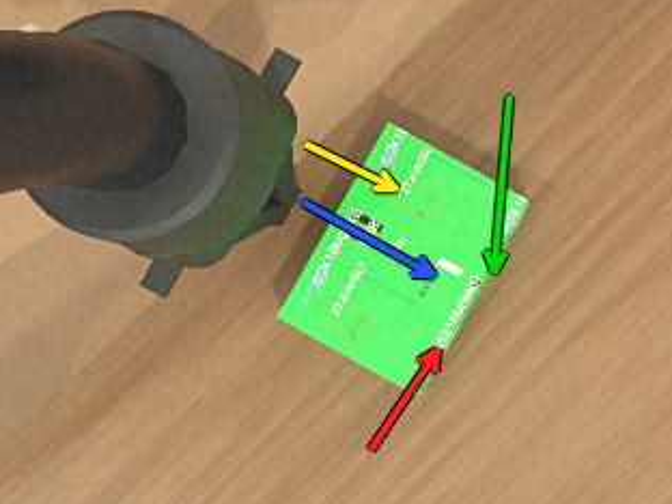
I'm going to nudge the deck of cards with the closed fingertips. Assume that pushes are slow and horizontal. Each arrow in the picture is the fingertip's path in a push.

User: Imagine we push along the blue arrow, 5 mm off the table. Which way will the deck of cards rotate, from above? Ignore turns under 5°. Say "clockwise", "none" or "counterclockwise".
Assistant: none
